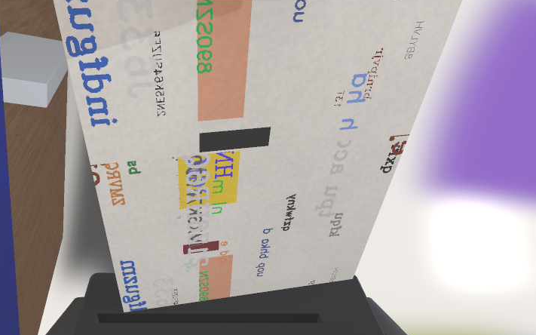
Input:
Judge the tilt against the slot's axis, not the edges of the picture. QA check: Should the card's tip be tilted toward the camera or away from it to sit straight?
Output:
The tip should be tilted 2° toward the camera.
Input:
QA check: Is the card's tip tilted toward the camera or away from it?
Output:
The tip is tilted 2° away from the camera.
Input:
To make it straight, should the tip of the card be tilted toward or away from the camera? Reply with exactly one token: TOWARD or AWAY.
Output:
TOWARD
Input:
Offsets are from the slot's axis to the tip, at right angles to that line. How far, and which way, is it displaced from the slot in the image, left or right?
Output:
7.6 mm right
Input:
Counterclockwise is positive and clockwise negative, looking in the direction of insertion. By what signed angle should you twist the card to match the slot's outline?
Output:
-9°
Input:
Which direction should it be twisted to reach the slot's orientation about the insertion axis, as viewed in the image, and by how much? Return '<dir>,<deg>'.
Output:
clockwise,9
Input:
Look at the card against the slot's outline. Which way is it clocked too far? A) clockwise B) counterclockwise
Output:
B
